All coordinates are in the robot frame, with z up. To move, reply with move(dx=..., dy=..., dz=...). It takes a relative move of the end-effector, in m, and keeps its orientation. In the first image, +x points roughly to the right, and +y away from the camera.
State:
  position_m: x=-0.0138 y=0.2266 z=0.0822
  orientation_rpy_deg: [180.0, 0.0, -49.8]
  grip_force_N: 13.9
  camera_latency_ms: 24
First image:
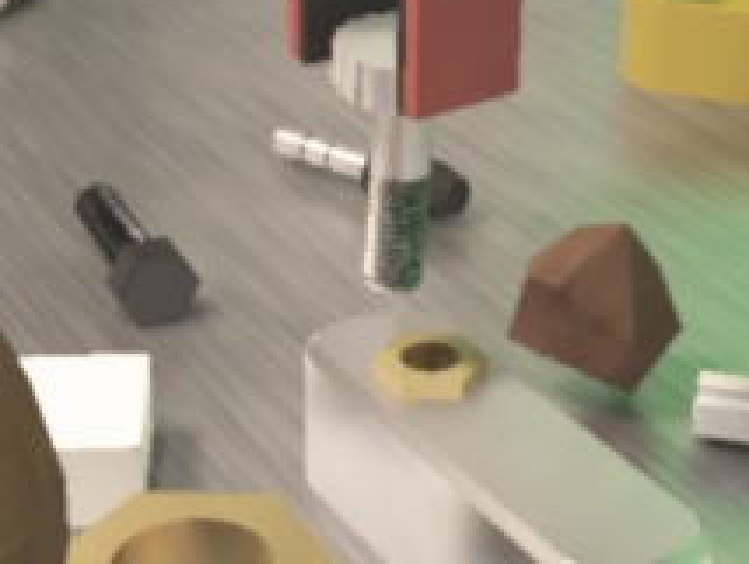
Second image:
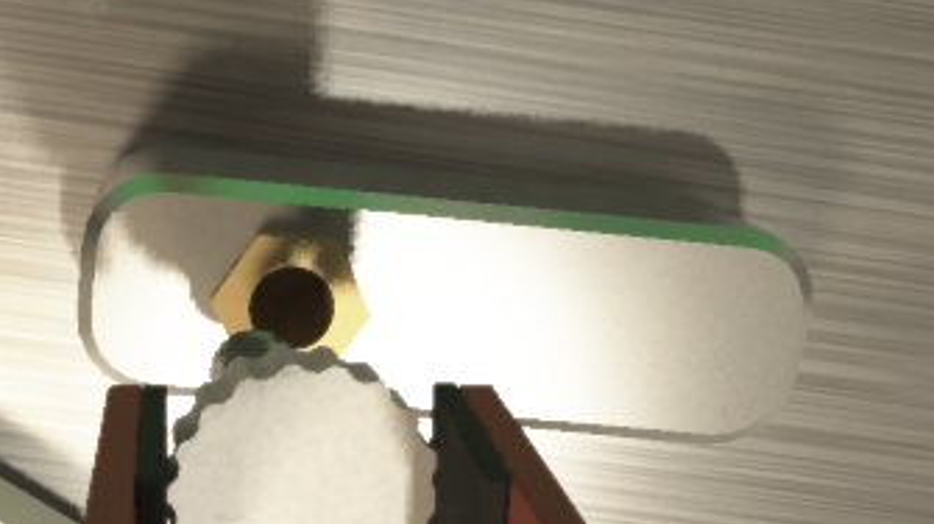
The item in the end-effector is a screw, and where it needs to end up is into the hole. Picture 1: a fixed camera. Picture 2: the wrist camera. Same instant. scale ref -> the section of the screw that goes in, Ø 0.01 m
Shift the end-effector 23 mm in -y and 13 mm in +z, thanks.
move(dx=0.0000, dy=-0.0230, dz=0.0130)
